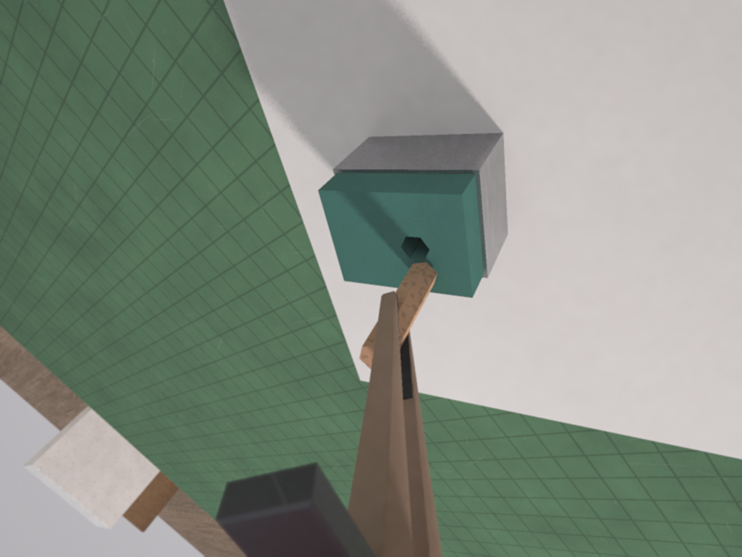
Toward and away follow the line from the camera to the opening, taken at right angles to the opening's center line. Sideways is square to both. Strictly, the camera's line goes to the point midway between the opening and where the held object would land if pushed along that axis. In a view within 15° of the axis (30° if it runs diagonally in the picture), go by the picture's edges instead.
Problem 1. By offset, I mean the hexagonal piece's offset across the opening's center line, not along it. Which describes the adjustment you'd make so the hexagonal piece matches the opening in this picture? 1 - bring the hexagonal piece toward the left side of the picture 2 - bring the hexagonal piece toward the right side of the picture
1
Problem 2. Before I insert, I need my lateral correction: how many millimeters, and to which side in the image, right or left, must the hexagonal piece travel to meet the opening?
9 mm, left
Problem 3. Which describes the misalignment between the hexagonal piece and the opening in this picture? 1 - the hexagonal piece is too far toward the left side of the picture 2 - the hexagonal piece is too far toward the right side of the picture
2
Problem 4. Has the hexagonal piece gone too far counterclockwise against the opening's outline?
Yes
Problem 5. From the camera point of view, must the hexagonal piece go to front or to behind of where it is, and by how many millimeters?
To front, 8 mm
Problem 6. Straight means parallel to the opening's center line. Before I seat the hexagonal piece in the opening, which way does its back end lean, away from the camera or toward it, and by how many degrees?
Toward the camera, by 5 degrees.
